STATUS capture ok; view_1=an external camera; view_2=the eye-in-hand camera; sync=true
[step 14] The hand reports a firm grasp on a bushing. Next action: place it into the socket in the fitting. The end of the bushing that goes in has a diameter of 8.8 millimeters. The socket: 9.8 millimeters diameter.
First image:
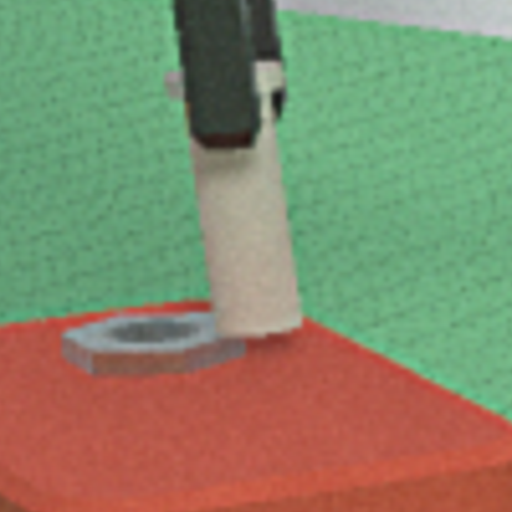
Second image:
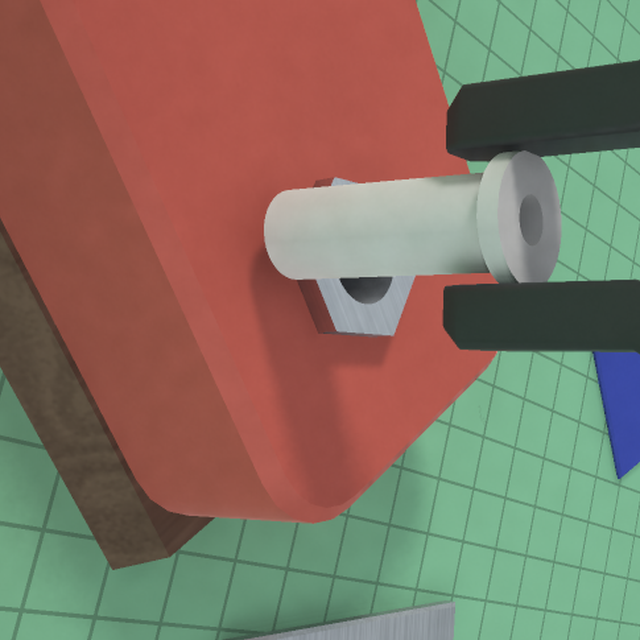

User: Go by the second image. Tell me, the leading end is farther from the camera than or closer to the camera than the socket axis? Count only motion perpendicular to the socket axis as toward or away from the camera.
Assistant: closer
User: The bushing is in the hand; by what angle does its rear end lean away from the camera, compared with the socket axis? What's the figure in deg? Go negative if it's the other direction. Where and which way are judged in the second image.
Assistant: 3
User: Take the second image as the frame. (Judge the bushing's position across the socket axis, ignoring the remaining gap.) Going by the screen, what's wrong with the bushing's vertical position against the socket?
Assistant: It's high
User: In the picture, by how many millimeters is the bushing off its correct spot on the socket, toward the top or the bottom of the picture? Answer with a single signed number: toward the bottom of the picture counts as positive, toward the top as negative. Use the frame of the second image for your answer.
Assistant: -3.4 mm
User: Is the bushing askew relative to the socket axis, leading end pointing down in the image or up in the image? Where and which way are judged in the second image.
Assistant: up
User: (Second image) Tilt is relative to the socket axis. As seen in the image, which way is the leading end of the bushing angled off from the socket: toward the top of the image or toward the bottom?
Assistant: top
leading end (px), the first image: (259, 327)
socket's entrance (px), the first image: (152, 331)
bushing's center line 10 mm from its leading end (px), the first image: (245, 231)
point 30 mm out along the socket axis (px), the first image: (127, 42)
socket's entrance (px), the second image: (365, 259)
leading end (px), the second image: (294, 234)
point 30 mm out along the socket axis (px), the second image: (612, 229)
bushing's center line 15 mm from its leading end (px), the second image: (420, 227)
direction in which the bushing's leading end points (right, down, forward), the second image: [-0.88, -0.02, 0.48]
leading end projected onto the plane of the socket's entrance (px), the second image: (290, 235)
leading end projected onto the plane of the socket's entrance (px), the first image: (259, 332)
